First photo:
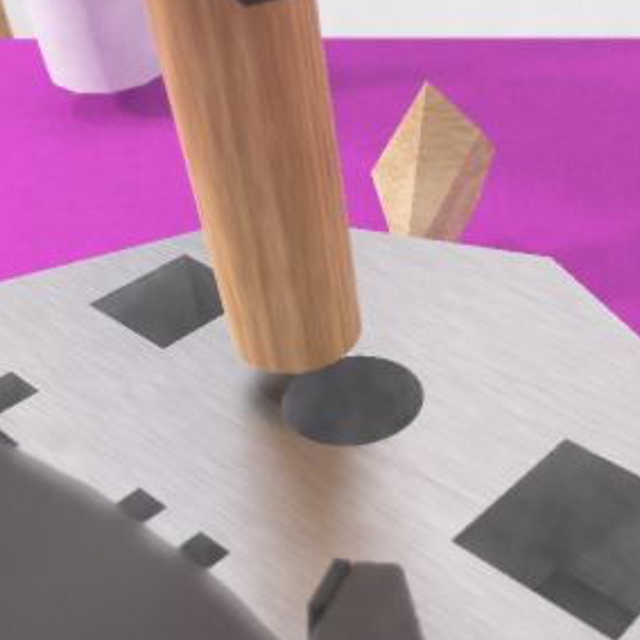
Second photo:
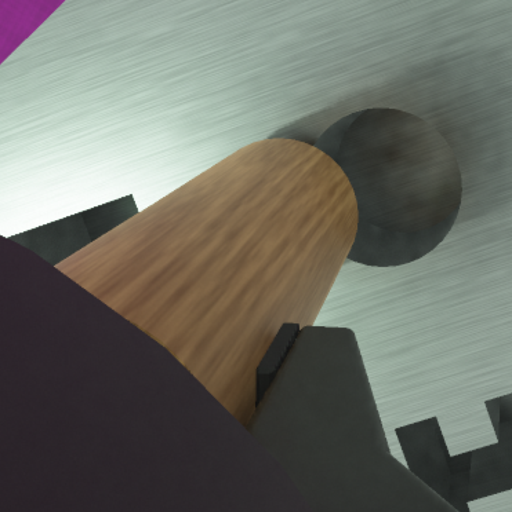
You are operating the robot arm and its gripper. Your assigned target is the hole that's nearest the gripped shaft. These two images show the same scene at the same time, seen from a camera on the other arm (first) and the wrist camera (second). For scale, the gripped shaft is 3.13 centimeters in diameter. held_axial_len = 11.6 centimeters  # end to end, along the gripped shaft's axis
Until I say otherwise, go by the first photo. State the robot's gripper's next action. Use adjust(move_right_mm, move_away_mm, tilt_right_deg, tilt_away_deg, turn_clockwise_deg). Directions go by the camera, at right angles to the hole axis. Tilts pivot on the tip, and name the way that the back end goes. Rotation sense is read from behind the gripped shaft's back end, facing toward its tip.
adjust(10.8, -16.5, 2, 3, 0)
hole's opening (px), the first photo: [353, 398]
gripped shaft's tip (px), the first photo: [297, 330]
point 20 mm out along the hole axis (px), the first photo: [344, 329]
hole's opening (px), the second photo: [381, 188]
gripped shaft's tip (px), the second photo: [281, 214]
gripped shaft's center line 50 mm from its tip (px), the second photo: [223, 278]
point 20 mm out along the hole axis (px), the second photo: [368, 201]
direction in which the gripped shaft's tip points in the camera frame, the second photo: [0.05, -0.19, 0.98]
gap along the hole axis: 9.7 mm
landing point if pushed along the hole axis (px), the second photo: [291, 208]
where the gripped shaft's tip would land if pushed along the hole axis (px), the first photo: [302, 362]

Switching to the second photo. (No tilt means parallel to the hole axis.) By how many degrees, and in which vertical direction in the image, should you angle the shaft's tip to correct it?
3° down

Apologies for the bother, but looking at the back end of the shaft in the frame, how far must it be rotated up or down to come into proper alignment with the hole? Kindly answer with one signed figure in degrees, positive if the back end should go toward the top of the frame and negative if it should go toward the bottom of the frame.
+3°

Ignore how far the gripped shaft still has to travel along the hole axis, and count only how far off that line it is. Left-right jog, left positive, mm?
-19.2 mm
